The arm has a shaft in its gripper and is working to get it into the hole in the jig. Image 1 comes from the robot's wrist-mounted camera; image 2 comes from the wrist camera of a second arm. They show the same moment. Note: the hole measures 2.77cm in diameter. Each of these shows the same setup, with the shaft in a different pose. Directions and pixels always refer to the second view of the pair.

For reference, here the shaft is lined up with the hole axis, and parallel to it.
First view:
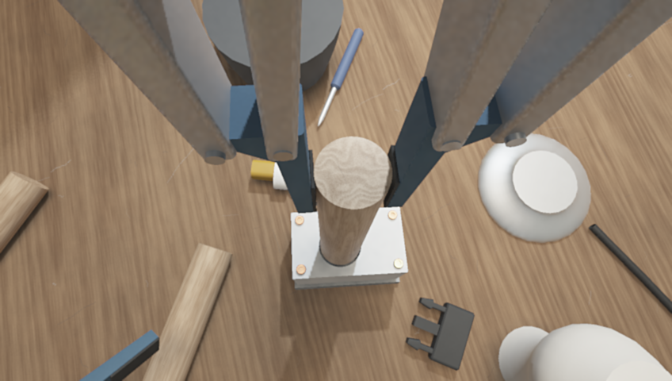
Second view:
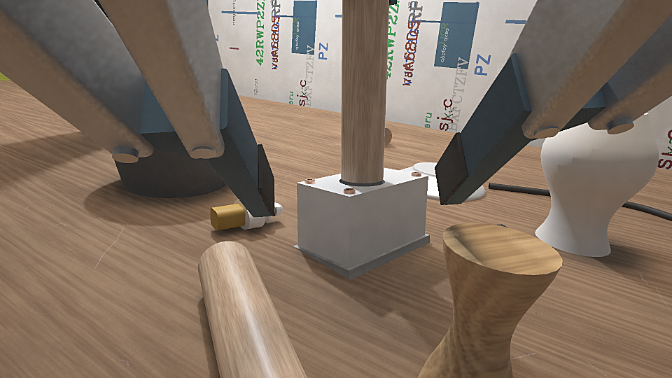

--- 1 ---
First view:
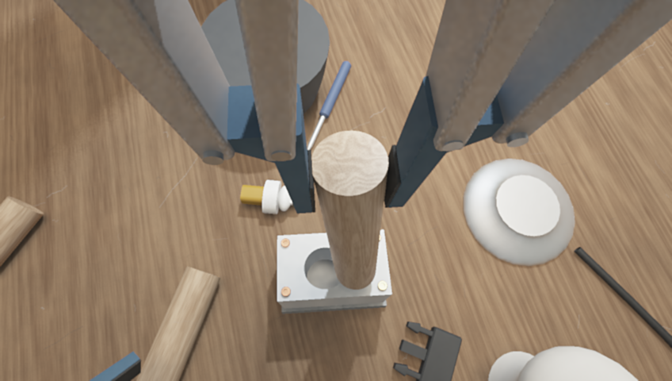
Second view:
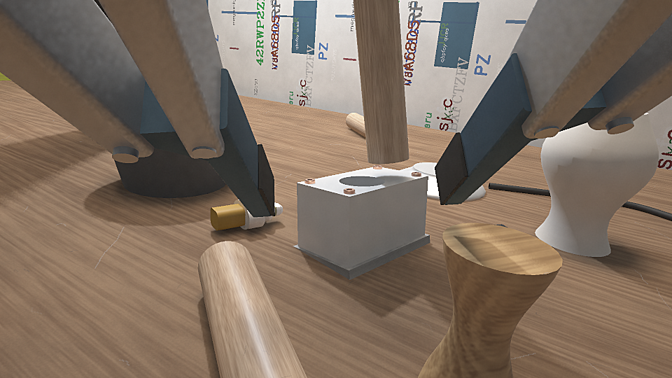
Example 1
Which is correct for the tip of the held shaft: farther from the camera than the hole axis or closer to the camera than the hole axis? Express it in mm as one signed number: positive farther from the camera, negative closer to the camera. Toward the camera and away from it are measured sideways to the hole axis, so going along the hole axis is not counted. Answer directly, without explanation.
11.7
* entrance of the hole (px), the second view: (361, 181)
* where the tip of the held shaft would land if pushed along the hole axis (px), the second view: (387, 177)

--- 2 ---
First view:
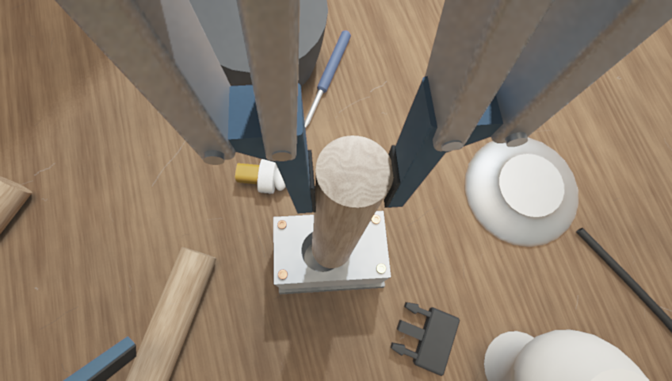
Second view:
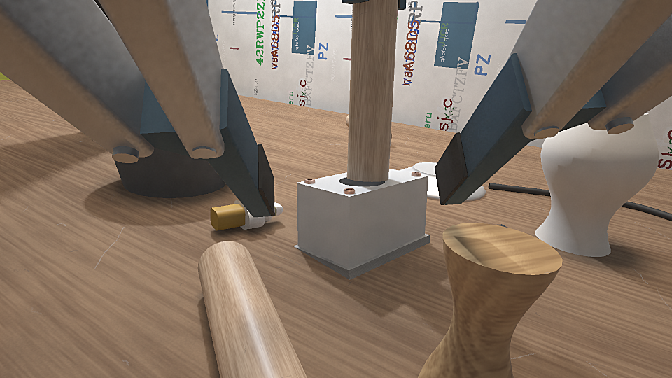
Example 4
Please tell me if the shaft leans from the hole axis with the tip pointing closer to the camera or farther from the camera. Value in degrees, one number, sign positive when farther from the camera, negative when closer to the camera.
-3
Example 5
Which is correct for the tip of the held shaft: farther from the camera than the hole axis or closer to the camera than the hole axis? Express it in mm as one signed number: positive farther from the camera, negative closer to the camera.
4.9
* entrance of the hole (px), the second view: (361, 181)
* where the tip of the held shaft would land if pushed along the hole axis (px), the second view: (367, 179)

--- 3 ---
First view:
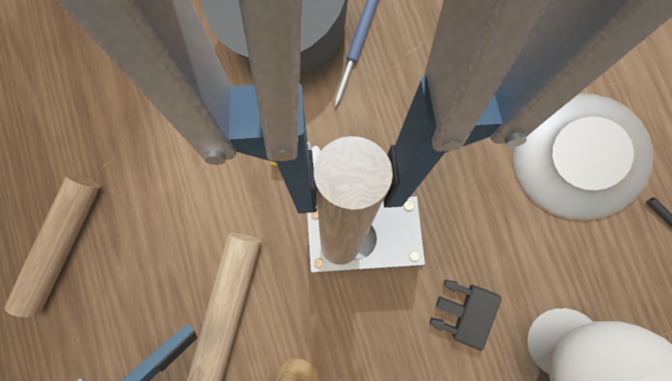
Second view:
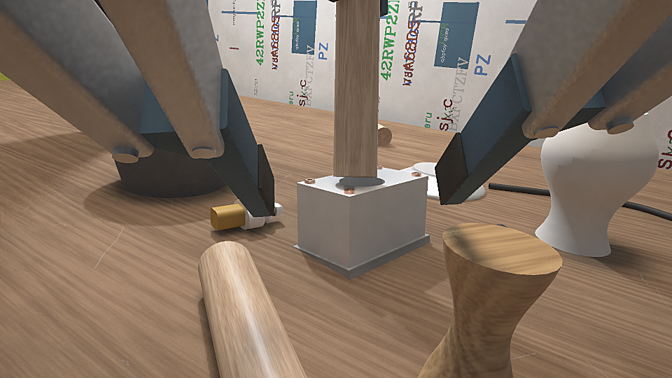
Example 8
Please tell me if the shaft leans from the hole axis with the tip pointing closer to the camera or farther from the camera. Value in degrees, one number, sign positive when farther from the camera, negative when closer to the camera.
-15
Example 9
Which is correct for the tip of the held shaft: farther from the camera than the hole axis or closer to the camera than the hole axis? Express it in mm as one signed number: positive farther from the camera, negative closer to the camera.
-9.6
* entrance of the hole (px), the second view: (361, 181)
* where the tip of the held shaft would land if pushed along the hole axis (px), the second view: (354, 184)
